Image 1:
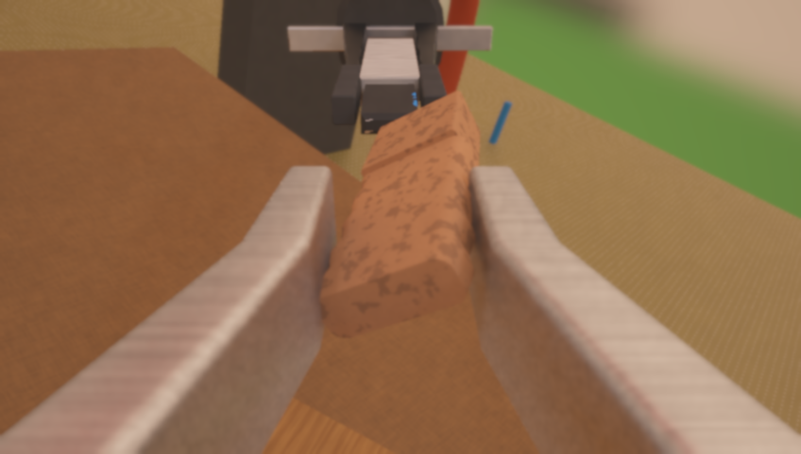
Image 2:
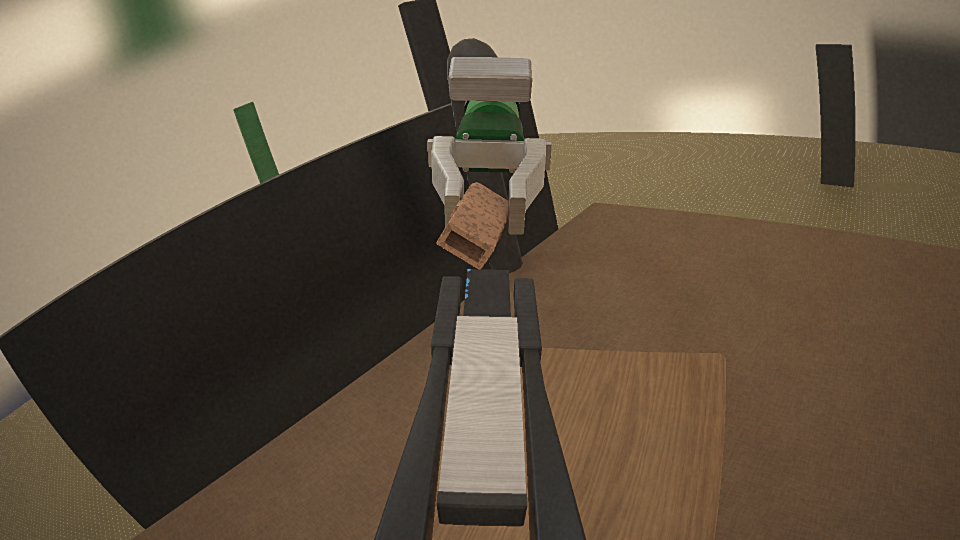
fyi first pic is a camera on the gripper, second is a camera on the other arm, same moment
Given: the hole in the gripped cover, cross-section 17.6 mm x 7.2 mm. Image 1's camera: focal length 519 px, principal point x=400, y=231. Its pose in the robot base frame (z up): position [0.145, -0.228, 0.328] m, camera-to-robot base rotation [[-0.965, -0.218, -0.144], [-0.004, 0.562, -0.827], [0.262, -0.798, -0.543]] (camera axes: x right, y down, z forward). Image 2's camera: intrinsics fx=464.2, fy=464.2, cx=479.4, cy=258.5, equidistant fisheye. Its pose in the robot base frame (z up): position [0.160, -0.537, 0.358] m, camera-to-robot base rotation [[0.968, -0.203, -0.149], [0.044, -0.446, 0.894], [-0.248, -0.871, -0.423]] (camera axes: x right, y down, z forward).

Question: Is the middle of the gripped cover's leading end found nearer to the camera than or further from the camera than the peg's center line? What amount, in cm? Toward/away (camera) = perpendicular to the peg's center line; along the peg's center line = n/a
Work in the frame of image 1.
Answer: 0.31 cm nearer
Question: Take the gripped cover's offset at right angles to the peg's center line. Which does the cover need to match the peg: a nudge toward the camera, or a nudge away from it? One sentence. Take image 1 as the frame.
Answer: It needs a nudge away from the camera.
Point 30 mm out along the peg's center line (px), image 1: x=388, y=167
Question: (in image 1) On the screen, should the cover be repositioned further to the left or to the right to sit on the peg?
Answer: It should be repositioned further to the left.
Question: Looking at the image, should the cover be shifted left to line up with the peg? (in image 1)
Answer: Yes
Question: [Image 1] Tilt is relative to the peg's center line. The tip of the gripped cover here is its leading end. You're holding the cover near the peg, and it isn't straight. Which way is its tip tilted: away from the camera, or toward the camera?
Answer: toward
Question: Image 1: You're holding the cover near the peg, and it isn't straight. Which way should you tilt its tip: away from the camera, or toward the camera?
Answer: away
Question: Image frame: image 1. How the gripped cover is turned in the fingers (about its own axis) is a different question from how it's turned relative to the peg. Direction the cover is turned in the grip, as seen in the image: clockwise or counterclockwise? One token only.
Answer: counterclockwise
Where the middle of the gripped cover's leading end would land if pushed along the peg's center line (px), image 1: x=426, y=111
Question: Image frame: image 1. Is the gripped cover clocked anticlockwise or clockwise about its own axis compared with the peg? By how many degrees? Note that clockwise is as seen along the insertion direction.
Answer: 29° anticlockwise
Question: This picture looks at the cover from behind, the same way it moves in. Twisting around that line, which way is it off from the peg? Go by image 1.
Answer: Counterclockwise.
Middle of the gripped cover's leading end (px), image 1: x=429, y=130
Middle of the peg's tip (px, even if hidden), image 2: x=488, y=274
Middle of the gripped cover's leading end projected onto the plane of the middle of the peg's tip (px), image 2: x=462, y=265
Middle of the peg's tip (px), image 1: x=389, y=125
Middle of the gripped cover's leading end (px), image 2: x=464, y=246
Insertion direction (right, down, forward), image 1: [-0.01, -0.51, 0.86]
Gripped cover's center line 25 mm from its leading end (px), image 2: x=475, y=225
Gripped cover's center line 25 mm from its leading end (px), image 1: x=418, y=176
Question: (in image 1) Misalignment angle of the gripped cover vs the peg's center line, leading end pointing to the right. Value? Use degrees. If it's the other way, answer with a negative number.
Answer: +9
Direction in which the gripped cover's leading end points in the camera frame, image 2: [-0.18, 0.44, -0.88]
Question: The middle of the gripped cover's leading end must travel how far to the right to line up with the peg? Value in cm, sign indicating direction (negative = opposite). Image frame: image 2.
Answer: +1.07
